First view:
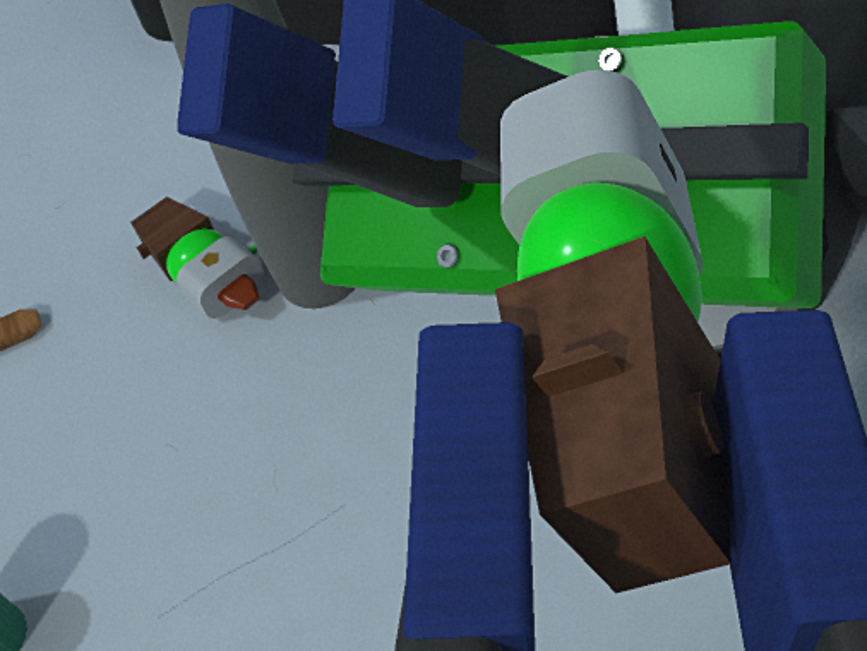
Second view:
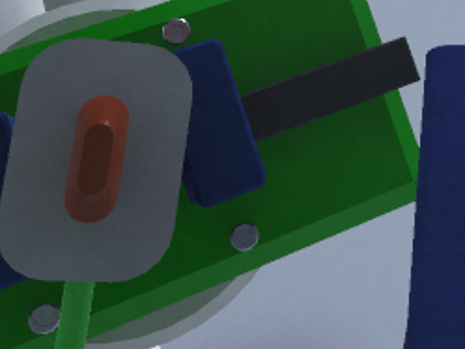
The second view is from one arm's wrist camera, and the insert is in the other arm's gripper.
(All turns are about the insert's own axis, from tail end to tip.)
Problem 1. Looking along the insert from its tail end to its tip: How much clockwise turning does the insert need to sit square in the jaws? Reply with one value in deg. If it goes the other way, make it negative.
25
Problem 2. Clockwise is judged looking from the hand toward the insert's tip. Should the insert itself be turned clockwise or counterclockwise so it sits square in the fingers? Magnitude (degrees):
clockwise, 25°
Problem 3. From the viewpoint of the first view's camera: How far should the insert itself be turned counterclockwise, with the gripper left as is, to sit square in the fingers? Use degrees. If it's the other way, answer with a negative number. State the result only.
-25
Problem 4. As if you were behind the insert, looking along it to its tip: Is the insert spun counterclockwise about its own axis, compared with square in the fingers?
yes
